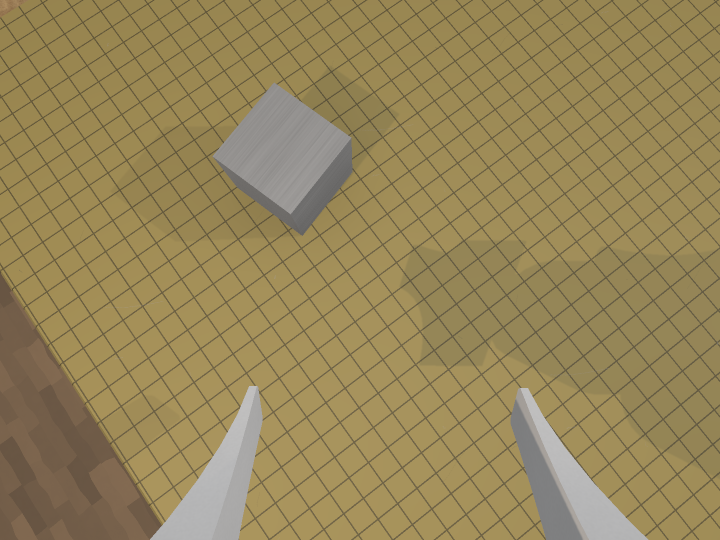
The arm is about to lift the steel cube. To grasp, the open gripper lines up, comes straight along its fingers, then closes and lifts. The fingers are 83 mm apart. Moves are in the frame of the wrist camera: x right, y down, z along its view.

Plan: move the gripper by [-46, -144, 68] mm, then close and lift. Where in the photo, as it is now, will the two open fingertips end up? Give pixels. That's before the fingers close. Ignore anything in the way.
[193, 56] and [369, 58]

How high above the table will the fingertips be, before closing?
56 mm

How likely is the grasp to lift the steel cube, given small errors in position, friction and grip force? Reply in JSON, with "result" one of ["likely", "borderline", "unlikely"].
{"result": "unlikely"}
